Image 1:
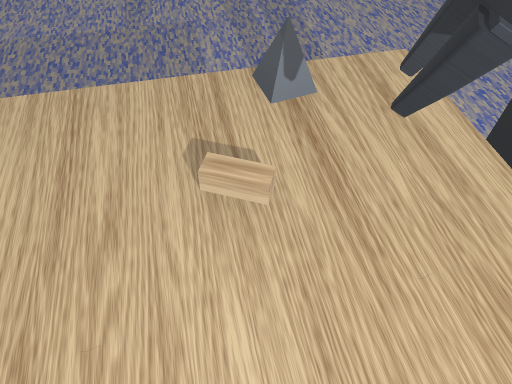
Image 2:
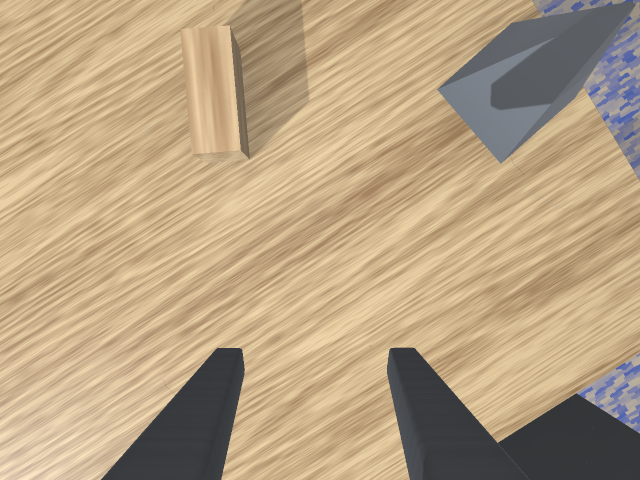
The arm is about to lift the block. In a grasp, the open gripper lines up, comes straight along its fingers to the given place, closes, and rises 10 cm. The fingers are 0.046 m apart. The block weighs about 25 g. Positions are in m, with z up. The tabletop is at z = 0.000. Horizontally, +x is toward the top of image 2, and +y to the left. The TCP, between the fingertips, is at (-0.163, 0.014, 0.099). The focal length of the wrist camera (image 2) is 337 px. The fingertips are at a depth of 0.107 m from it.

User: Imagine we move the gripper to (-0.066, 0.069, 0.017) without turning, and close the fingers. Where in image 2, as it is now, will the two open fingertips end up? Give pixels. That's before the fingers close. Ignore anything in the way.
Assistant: (174, 128) and (258, 129)

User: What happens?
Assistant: It's held firmly, and lifts cleanly.
